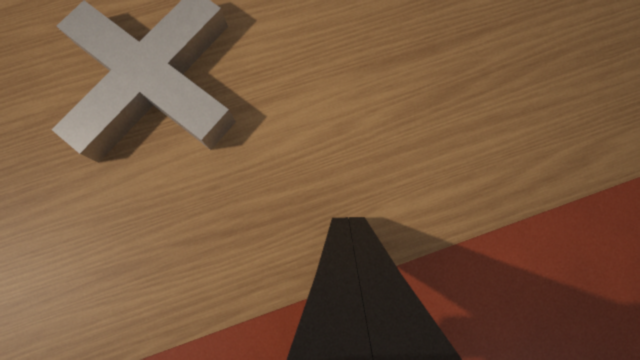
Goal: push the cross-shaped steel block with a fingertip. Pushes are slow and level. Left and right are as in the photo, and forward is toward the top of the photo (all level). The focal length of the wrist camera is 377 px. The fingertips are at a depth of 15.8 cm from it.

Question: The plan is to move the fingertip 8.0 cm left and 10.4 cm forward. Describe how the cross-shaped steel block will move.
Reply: It slides, and turns counterclockwise by about 45° (seen from above).

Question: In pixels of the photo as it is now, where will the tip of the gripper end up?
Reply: (179, 11)

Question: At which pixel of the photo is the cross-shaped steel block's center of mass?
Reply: (146, 74)
